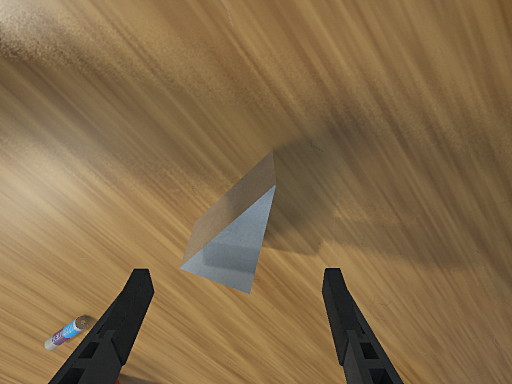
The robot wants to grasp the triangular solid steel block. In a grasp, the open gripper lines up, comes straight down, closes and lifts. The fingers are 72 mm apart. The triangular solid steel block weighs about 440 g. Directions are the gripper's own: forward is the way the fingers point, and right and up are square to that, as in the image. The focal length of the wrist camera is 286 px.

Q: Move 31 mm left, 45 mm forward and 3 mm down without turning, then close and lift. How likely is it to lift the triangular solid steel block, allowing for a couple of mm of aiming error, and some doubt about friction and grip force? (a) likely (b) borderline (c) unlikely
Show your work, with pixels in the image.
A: Open fingertips: [124, 225] and [251, 224]
Their height above the table: 20 mm
Way in: a finger hits the triangular solid steel block at [252, 260].
Answer: c
